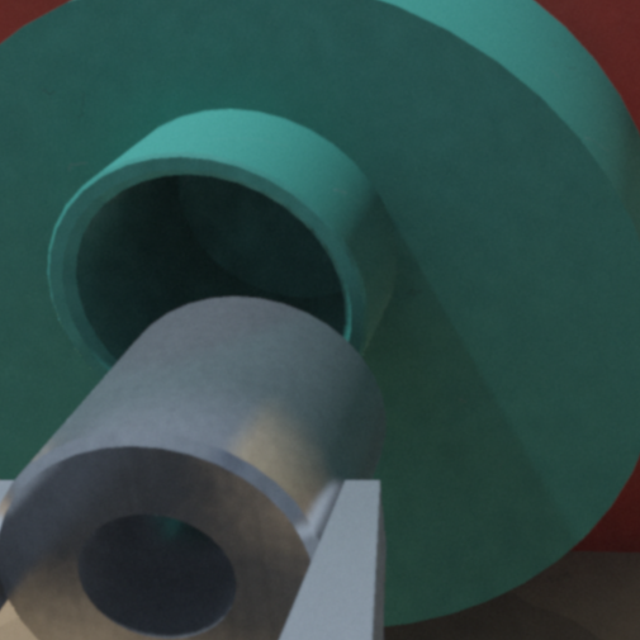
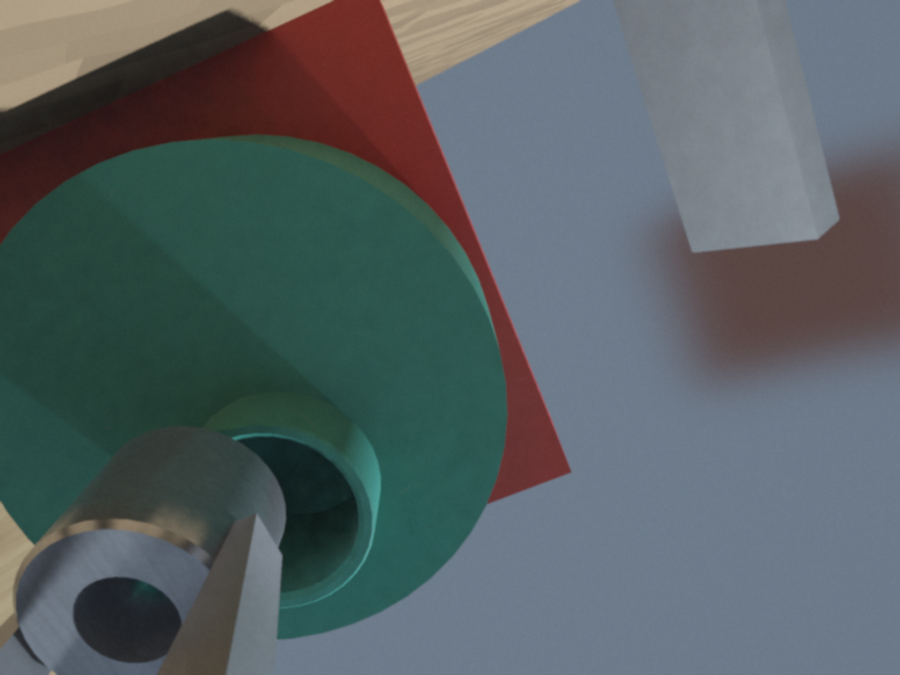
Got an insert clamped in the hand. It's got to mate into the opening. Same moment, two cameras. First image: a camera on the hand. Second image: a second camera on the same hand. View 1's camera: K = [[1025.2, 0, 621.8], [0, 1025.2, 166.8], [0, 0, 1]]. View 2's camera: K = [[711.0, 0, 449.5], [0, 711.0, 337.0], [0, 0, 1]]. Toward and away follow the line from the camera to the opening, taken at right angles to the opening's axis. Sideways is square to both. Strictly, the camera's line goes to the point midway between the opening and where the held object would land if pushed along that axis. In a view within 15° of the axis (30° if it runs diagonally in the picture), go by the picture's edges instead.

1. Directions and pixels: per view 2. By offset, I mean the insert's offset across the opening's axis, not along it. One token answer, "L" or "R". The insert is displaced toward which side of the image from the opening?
L
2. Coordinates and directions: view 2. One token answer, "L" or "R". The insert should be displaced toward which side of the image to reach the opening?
R
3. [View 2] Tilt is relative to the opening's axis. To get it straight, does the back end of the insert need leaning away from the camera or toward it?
Toward the camera
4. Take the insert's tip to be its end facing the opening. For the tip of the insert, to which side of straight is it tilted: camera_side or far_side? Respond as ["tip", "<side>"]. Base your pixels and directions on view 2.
["tip", "camera_side"]
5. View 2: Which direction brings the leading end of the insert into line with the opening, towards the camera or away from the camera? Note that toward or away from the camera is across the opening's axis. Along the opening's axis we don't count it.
away
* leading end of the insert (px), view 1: [252, 415]
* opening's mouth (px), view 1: [207, 302]
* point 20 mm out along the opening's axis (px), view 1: [122, 408]
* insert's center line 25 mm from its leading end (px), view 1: [157, 577]
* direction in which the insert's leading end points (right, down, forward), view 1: [0.00, -0.35, 0.94]
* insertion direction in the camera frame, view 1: [0.04, -0.39, 0.92]
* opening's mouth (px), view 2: [268, 520]
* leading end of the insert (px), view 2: [193, 508]
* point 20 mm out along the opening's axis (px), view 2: [237, 594]
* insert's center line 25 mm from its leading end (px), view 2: [127, 620]
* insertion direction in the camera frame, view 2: [-0.02, -0.30, 0.95]
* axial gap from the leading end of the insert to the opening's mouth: 7.2 mm
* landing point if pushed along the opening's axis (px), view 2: [206, 486]
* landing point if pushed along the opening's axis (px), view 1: [275, 378]
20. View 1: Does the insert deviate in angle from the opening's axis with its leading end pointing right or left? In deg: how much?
0°
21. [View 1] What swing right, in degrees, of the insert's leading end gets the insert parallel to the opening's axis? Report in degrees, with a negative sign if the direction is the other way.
0
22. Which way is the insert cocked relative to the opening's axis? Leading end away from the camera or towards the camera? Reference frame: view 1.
away
